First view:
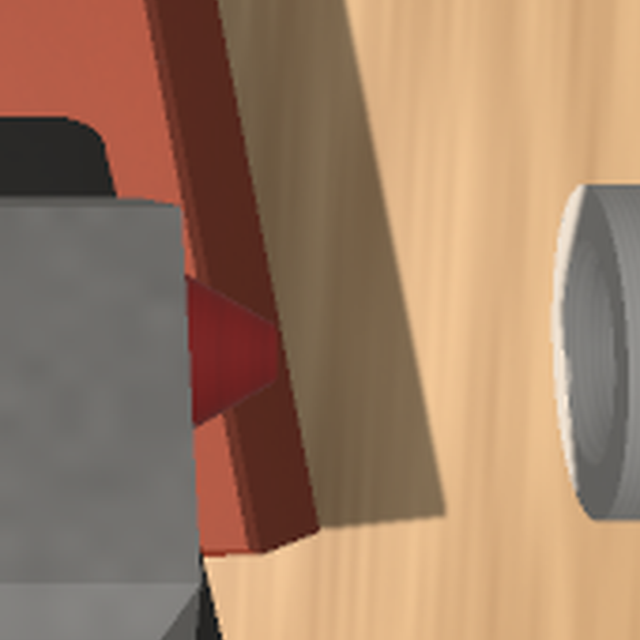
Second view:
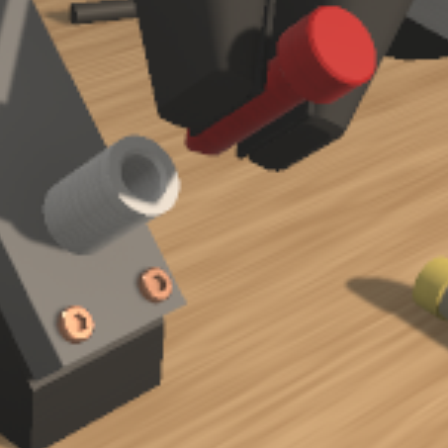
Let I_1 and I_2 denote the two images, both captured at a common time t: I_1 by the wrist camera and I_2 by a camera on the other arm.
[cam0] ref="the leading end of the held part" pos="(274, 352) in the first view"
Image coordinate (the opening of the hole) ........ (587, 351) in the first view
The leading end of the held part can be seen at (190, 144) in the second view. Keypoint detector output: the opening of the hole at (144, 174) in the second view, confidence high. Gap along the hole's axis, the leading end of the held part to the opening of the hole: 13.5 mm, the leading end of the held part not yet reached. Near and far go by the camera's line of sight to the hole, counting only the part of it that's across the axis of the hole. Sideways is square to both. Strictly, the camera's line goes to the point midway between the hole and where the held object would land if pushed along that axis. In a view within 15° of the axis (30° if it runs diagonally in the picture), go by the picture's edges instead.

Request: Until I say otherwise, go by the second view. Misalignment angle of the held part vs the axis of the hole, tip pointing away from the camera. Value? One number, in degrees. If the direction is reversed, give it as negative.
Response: 0
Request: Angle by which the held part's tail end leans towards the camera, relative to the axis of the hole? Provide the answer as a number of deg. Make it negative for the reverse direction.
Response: 0
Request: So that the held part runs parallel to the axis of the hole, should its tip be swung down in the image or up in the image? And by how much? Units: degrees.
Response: 0°
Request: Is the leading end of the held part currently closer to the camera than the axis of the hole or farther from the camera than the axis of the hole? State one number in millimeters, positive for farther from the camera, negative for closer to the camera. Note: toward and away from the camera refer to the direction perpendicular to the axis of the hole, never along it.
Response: +0.1
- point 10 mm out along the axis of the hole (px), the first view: (355, 351)
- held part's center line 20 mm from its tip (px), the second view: (267, 94)
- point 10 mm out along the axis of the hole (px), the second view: (178, 152)
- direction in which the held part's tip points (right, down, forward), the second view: [-0.53, 0.41, 0.74]
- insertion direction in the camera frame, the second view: [-0.53, 0.40, 0.74]
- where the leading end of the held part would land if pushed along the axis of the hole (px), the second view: (144, 174)
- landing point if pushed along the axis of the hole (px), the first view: (587, 352)
